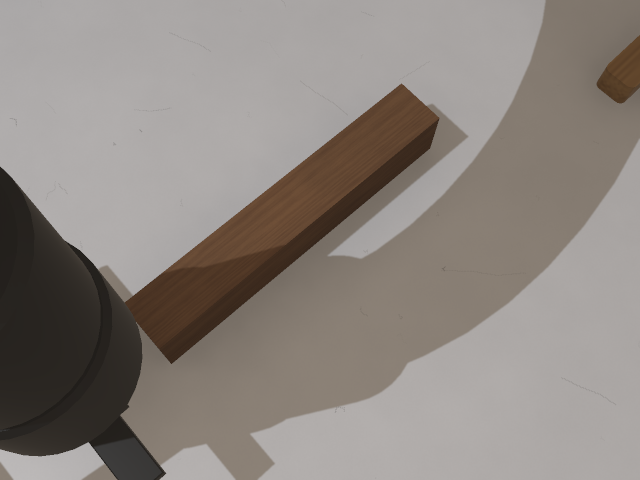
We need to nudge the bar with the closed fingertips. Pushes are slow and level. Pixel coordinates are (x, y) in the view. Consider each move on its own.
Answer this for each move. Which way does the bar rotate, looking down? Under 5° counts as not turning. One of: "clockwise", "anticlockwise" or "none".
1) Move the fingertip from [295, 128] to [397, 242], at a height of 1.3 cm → clockwise
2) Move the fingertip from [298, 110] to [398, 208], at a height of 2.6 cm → clockwise
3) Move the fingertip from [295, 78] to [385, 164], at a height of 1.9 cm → clockwise
